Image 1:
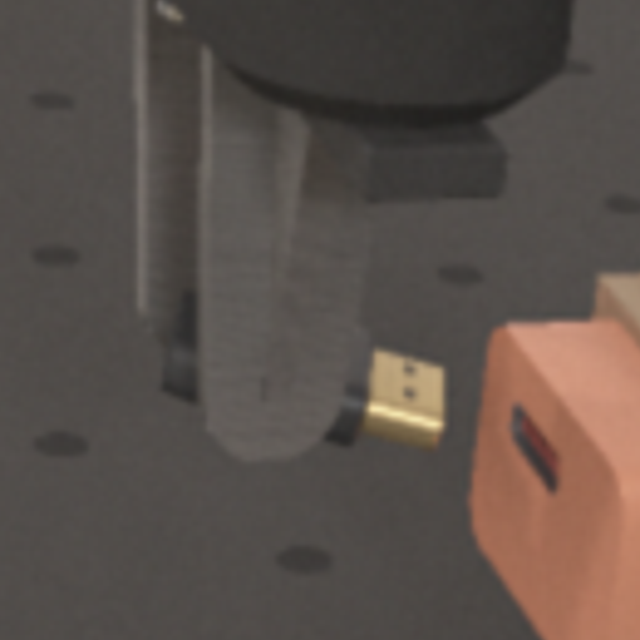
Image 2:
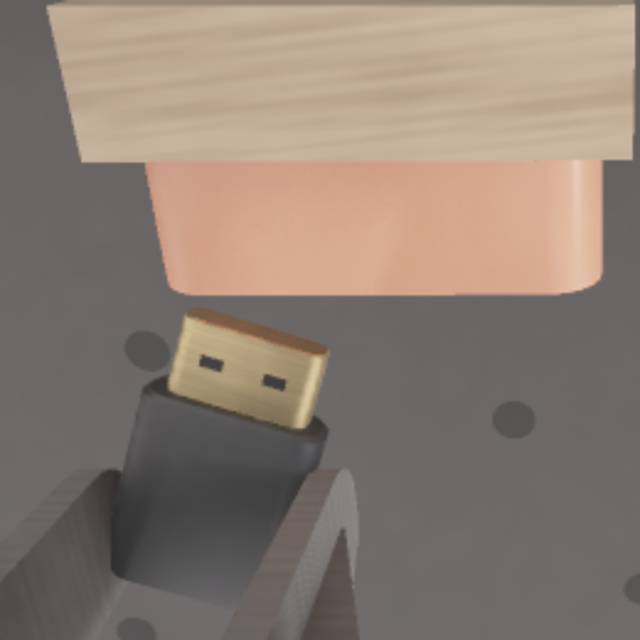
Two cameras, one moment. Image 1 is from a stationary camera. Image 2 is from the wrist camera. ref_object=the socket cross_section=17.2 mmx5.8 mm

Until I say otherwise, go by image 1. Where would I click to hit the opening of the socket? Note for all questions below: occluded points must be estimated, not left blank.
(534, 447)
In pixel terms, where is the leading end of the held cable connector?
(438, 409)
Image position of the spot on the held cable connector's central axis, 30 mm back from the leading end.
(202, 346)
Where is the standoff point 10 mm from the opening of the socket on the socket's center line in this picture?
(458, 453)
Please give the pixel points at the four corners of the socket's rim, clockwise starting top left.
(514, 395), (561, 459), (556, 501), (508, 436)
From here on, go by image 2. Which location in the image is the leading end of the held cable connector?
(259, 331)
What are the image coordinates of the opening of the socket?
(350, 260)
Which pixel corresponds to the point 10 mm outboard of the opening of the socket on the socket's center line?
(359, 340)
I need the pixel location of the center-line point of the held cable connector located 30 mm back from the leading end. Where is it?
(199, 555)
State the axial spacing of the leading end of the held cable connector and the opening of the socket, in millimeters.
8.7 mm
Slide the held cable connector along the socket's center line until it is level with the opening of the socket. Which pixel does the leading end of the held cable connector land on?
(248, 261)
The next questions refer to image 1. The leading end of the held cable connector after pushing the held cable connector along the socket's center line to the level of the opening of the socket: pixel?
(503, 405)
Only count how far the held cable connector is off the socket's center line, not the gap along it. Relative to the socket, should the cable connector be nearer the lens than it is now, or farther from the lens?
Nearer
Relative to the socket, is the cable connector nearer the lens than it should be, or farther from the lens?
Farther
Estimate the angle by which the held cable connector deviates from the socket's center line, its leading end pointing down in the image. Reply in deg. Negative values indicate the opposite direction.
19
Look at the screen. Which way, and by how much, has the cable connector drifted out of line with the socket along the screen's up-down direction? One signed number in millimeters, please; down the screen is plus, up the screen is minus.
-5.6 mm
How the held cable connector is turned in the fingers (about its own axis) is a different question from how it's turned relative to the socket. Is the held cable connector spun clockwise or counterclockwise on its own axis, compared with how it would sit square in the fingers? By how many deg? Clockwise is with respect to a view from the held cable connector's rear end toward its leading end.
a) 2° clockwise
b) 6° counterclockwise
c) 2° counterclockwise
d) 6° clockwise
a
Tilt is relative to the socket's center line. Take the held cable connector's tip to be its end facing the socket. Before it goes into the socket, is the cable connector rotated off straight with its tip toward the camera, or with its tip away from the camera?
It's rotated with its tip toward the camera.
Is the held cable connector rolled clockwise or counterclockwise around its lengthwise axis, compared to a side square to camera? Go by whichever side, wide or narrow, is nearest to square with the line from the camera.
Clockwise
